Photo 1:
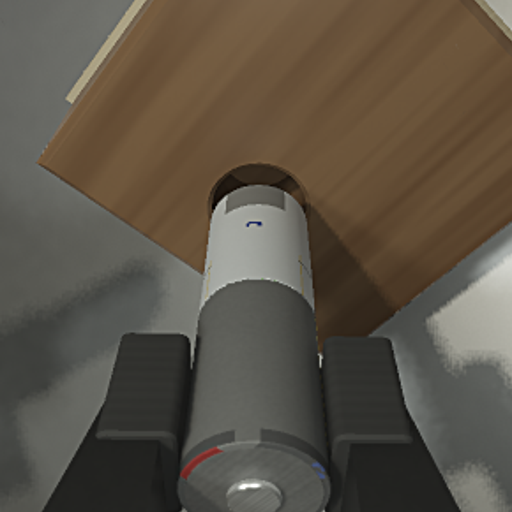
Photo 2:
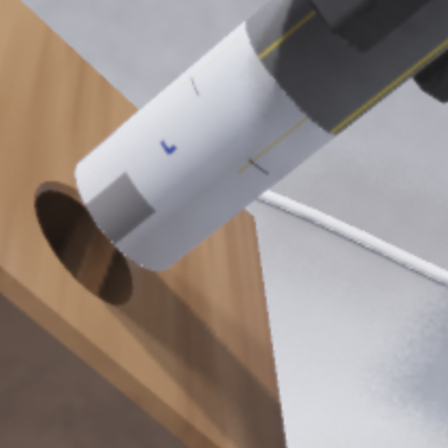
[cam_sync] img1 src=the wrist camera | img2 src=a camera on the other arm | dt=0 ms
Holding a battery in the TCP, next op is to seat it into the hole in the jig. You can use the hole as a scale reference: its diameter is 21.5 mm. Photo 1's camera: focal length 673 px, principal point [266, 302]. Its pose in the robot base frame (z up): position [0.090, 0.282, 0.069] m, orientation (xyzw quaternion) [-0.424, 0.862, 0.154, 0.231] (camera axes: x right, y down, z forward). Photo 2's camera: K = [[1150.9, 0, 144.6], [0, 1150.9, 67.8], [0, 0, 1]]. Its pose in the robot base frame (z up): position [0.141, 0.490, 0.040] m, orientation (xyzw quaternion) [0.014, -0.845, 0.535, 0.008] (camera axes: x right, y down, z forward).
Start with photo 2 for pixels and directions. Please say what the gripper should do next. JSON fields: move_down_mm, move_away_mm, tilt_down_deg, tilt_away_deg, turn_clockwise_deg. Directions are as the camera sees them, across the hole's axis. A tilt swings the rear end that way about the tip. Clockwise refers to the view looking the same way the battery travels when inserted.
{"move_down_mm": 0.0, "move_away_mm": 0.0, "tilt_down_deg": 0, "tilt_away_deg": 0, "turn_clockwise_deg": 0}
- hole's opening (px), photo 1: [259, 210]
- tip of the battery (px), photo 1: [258, 227]
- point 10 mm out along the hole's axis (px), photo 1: [258, 233]
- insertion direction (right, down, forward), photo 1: [0.00, -0.61, 0.79]
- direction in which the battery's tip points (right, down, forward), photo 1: [0.00, -0.61, 0.79]
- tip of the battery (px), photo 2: [123, 215]
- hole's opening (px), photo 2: [89, 242]
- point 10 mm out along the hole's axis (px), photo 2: [136, 204]
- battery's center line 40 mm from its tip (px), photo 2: [324, 50]
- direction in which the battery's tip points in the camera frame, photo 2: [-0.72, 0.62, 0.30]
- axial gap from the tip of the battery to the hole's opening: 7 mm
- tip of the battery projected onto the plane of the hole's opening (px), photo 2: [89, 242]
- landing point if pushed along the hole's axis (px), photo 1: [259, 210]
